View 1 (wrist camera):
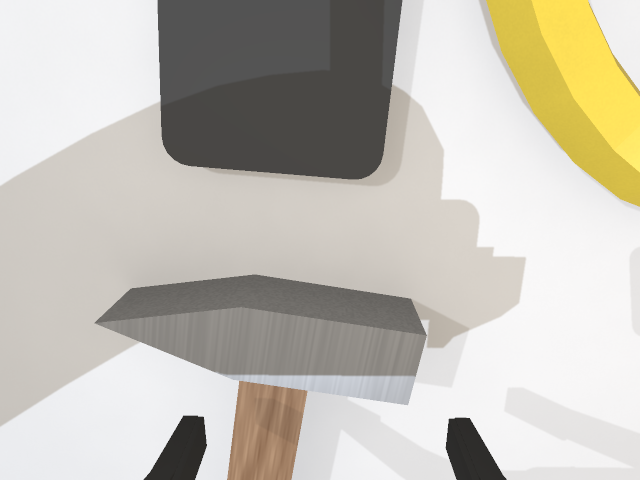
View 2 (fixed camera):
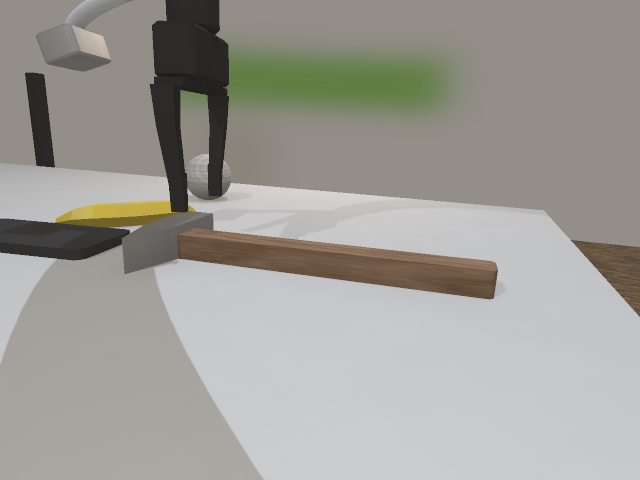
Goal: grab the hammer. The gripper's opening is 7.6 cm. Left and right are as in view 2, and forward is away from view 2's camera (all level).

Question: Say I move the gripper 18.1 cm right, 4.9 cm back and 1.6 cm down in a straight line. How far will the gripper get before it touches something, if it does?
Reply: All the way
